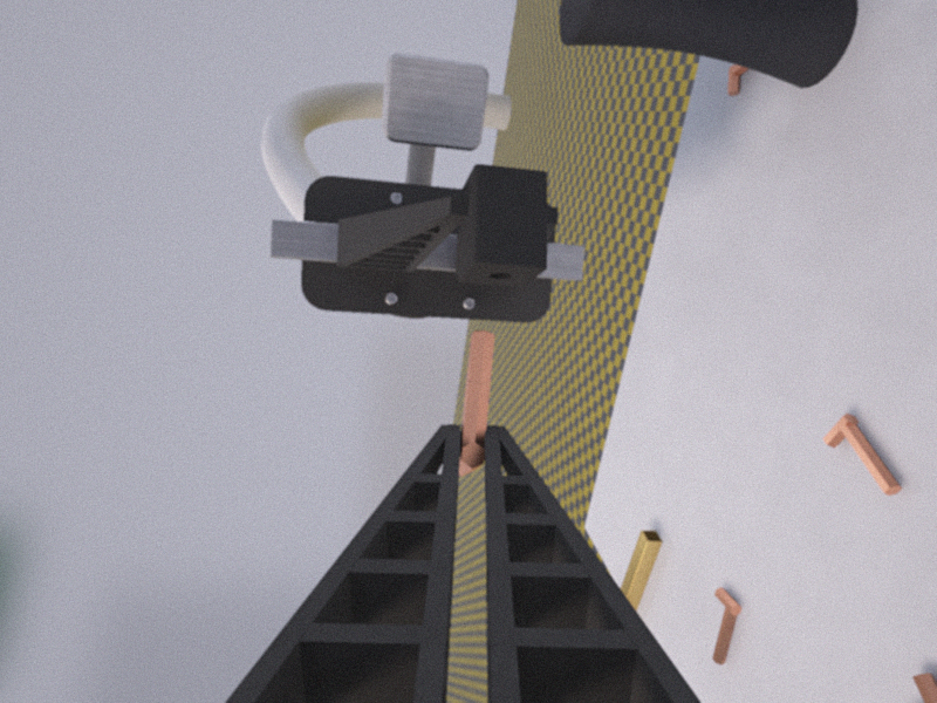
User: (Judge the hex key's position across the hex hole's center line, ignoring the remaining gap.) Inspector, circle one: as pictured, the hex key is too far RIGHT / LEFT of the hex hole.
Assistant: Left
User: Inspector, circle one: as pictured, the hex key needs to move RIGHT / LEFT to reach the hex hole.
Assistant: Right
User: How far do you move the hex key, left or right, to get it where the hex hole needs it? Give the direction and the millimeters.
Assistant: 4.2 mm right
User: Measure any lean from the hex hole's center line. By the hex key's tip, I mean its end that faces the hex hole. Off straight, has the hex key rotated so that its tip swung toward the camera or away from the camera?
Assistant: Away from the camera
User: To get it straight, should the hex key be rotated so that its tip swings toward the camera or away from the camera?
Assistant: Toward the camera
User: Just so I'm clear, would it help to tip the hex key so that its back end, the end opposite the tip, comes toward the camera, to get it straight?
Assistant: No
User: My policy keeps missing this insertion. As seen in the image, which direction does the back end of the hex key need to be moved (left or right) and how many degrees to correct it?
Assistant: Right, 4 degrees
